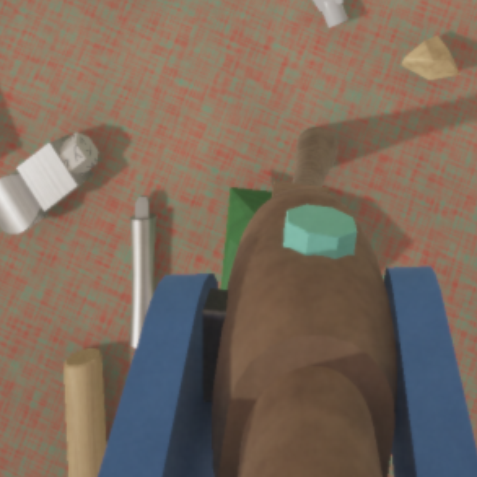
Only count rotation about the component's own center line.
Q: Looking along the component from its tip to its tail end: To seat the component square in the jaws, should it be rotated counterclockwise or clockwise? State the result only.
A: clockwise
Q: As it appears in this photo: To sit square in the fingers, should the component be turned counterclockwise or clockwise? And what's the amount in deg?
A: counterclockwise, 9.9°
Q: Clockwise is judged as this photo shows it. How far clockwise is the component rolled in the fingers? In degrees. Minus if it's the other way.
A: 9.9
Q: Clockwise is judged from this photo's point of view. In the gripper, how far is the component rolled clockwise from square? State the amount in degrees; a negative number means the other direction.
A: 9.9
